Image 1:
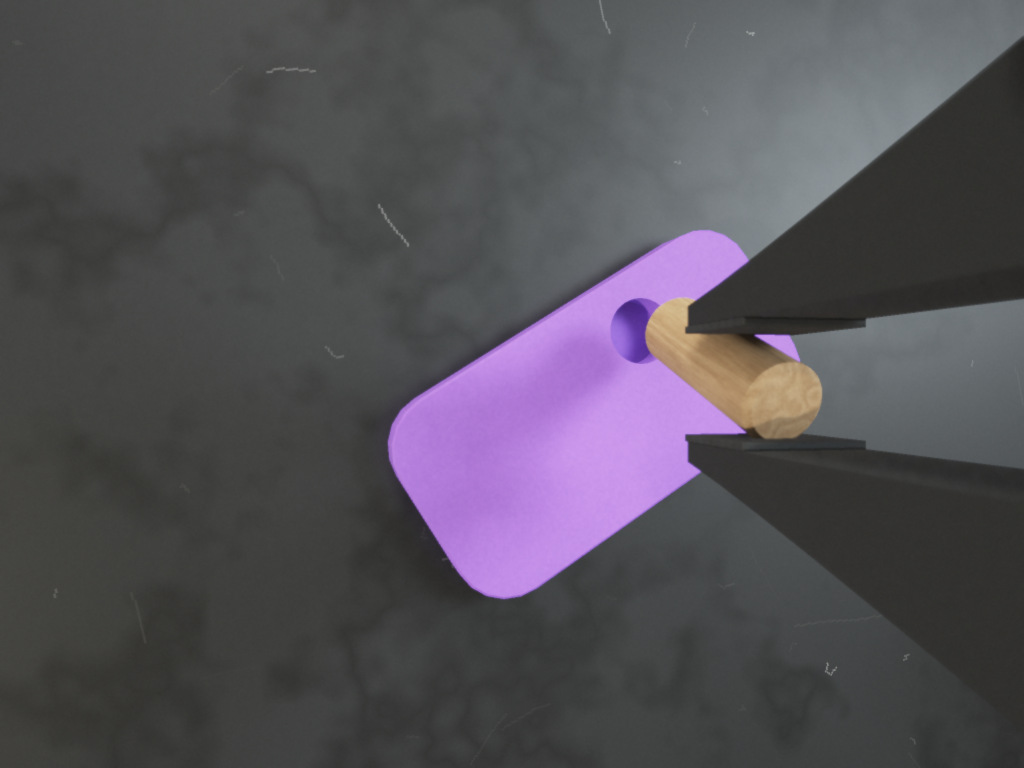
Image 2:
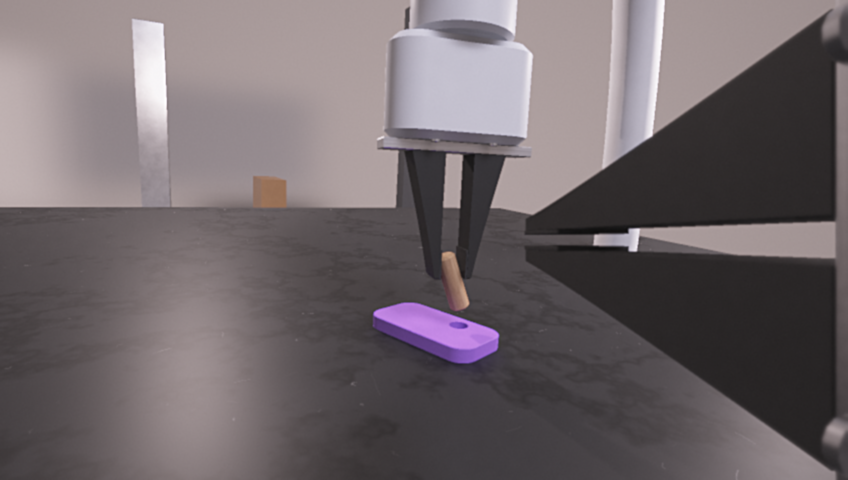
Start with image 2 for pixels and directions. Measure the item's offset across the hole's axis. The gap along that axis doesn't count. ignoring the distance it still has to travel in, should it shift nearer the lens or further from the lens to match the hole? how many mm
further from the lens, 1.2 mm
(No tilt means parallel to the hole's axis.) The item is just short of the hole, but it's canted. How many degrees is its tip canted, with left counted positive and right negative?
-19°
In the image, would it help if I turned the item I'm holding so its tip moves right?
No
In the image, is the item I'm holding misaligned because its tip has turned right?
Yes
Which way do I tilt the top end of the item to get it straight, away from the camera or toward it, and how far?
Away from the camera, 9 degrees
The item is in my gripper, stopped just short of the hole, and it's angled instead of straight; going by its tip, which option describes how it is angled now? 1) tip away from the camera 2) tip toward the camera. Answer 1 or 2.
1
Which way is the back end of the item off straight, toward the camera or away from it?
Toward the camera, by 9°.
